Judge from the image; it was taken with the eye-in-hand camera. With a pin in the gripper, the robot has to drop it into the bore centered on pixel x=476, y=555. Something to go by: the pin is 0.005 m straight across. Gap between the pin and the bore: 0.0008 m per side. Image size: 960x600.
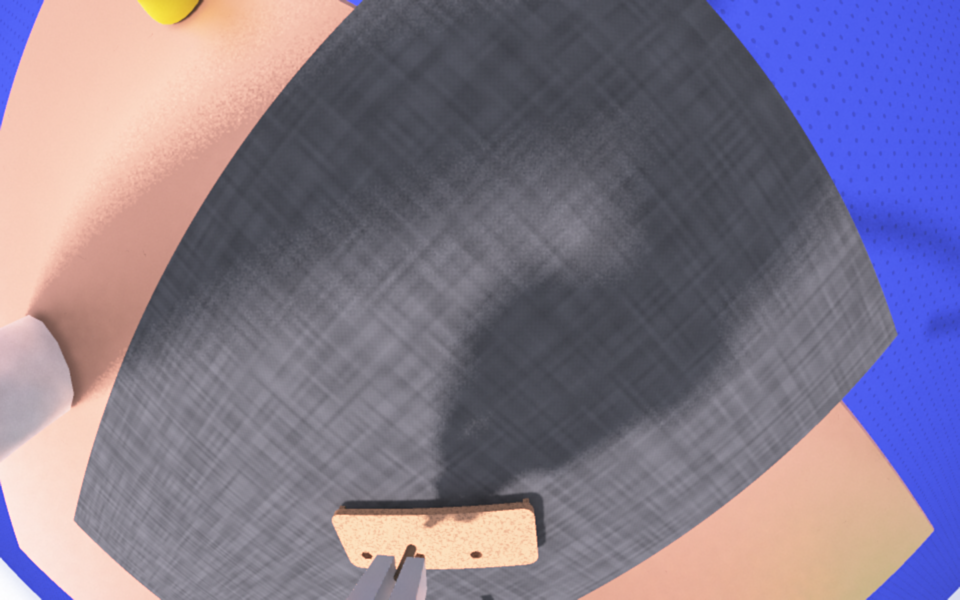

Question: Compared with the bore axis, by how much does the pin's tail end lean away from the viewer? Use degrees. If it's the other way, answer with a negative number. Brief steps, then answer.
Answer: If it were straight, the pin would be seen about 51° from end-on
It's seen about 30° from end-on
Its tail end leans 51 - 30 = 21° toward the viewer, so its leading end points away from the viewer
=> -21
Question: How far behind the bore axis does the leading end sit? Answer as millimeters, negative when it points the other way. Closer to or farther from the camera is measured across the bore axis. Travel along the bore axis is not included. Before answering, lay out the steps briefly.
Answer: Leading end at (411,548), bore at (476,555)
Gap along the axis ≈ 14.9 mm
Pushed straight in, it lands at (416,526)
Its miss has a component of 20.2 px toward the viewer
Scale that way ≈ 1.22 px/mm
Offset = 20.2 / 1.22 = 16.6 mm
=> -16.6
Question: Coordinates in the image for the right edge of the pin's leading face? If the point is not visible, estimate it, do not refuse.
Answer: (416,549)
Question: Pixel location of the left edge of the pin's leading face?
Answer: (406,547)
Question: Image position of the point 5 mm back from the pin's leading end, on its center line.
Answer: (409,552)
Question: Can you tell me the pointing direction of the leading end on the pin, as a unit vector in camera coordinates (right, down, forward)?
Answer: [0.04, 0.08, 1.00]
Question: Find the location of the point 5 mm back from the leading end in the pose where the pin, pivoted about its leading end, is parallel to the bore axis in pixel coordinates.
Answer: (410,555)
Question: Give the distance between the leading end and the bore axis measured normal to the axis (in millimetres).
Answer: 36.5
